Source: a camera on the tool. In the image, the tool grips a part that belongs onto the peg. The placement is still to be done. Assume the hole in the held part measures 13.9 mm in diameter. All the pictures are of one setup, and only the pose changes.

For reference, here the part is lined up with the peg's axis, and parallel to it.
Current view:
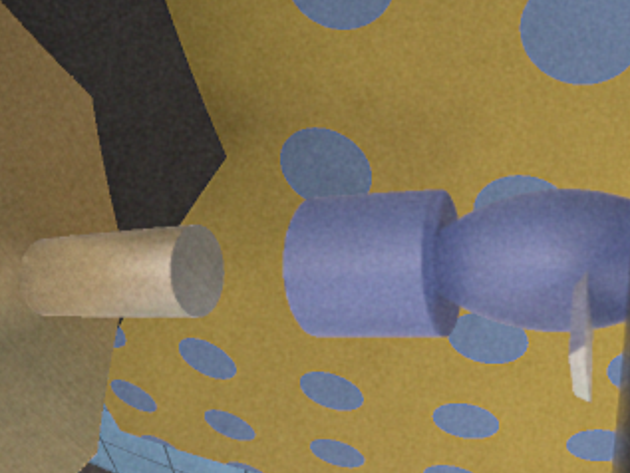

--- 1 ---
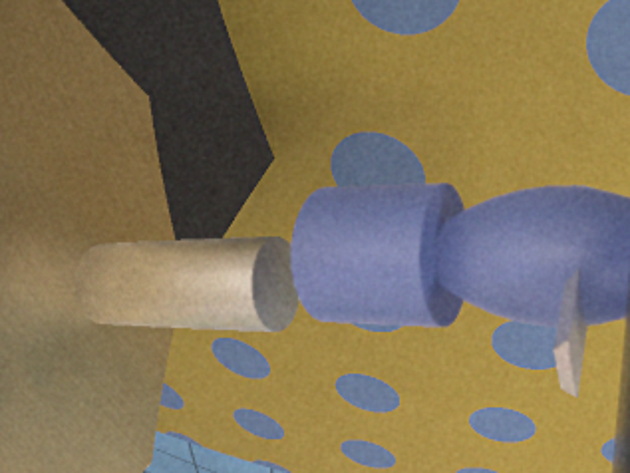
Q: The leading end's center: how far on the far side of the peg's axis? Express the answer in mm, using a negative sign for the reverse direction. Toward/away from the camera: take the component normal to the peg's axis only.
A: 1
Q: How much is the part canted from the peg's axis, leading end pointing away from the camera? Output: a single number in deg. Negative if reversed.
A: 3
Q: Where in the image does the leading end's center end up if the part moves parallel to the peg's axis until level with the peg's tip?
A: [279, 255]

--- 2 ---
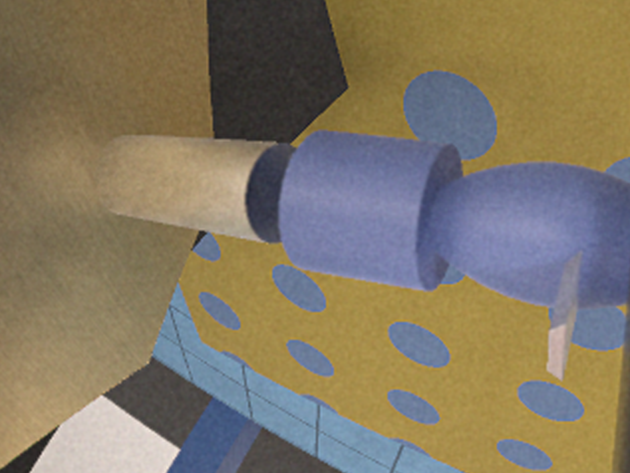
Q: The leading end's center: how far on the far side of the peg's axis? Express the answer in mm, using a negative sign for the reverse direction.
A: 2
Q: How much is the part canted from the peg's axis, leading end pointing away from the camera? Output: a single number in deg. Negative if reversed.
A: -11
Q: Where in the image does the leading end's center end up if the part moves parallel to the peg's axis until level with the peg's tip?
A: [288, 196]

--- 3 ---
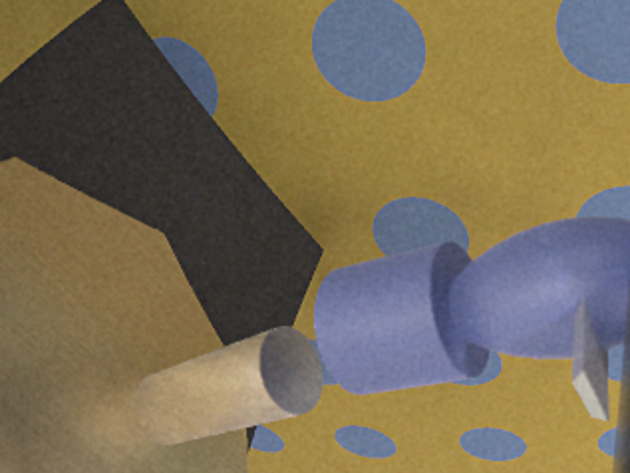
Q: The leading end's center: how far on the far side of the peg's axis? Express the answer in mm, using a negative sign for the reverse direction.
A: 3
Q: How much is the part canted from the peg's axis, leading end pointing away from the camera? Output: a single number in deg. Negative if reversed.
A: -5
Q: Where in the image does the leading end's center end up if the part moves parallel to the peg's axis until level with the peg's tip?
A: [301, 347]

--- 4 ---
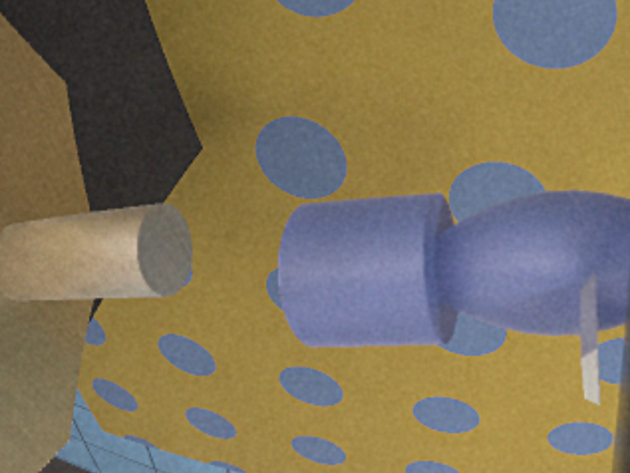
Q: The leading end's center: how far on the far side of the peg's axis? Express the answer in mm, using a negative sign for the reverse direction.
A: 0
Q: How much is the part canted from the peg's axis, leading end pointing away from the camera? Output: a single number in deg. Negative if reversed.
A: -2
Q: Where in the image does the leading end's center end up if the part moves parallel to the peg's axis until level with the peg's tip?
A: [165, 281]

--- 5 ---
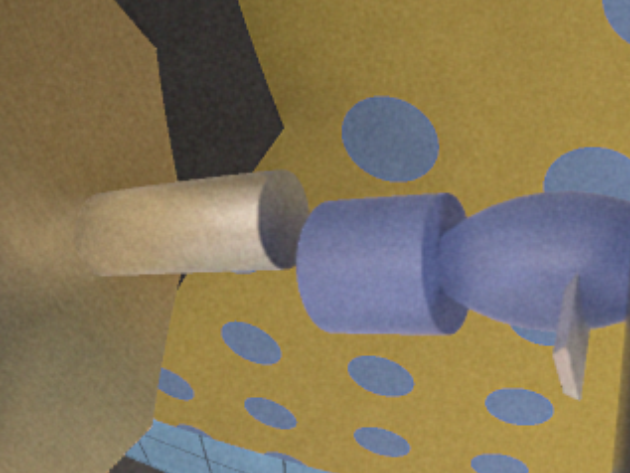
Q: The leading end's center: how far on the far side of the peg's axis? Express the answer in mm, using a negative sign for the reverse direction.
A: 6
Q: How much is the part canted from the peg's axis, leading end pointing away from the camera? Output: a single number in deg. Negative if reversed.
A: 4
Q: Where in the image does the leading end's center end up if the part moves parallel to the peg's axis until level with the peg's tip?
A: [308, 267]

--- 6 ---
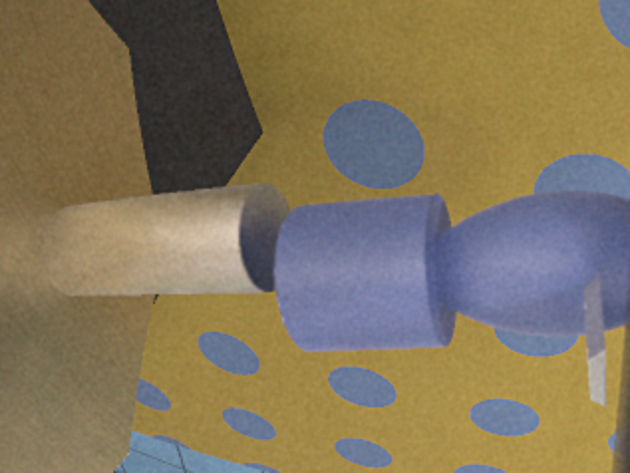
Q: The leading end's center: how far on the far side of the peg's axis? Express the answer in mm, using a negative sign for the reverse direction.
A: 4
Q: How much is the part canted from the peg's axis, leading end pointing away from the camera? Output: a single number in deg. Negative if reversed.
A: -5
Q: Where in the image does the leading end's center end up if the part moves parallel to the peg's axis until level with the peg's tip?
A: [284, 279]
